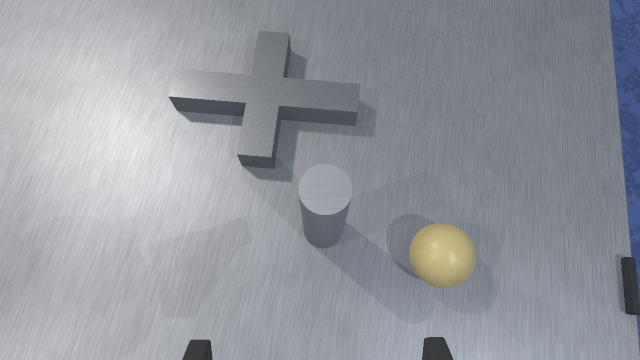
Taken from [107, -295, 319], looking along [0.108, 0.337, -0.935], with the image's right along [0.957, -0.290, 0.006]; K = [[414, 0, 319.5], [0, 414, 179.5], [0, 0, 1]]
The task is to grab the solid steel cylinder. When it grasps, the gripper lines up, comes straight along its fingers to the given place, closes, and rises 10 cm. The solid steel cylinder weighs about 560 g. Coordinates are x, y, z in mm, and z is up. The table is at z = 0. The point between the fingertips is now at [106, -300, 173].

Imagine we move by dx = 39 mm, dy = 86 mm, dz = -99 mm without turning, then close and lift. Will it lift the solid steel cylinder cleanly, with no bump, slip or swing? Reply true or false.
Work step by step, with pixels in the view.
Open fingertips: [283, 187] and [391, 187]
Their height above the table: 74 mm
Way in: clear.
The fingers overlap it by 31 mm from their tips.
Width at the pads: 32 mm
Once gripped, the pads press on it about 5° from head-on.
Weight: about 560 g
Center of mass: [324, 212]
The pads can hold that.
Answer: true

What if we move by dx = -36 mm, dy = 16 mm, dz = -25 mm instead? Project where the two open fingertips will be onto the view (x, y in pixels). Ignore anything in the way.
[127, 341] and [303, 340]

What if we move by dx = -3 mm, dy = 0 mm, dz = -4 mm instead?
[207, 358] and [412, 356]

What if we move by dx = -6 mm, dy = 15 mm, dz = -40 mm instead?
[213, 321] and [372, 319]

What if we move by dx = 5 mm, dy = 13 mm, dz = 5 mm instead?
[215, 309] and [424, 308]

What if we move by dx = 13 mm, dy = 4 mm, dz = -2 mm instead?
[248, 332] and [451, 330]
